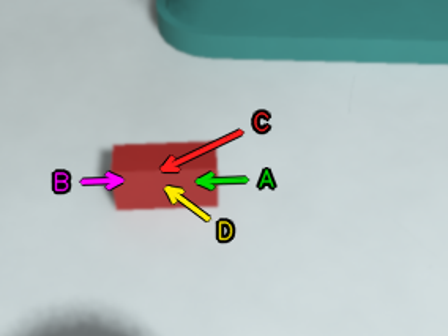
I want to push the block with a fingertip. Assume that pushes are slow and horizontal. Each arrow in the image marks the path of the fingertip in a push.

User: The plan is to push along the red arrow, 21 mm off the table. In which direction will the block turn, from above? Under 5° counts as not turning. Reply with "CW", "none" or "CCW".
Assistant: CW
